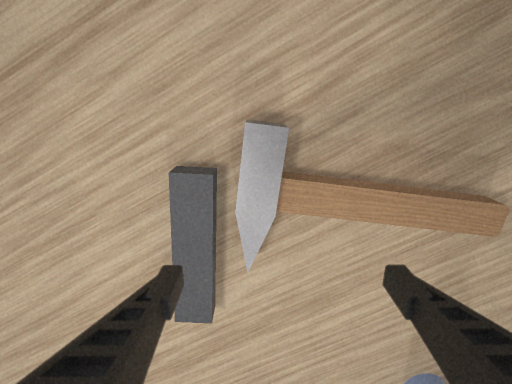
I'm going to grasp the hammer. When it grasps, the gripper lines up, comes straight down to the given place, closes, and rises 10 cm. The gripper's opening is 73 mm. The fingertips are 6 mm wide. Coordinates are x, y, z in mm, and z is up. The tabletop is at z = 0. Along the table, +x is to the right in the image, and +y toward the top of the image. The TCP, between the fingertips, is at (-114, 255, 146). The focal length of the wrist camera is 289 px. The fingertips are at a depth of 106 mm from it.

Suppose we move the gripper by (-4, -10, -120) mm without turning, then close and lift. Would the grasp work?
Yes

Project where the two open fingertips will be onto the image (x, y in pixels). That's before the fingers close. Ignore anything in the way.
(216, 195) and (311, 195)

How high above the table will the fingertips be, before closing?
26 mm

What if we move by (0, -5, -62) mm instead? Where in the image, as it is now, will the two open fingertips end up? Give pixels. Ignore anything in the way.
(210, 219) and (336, 219)
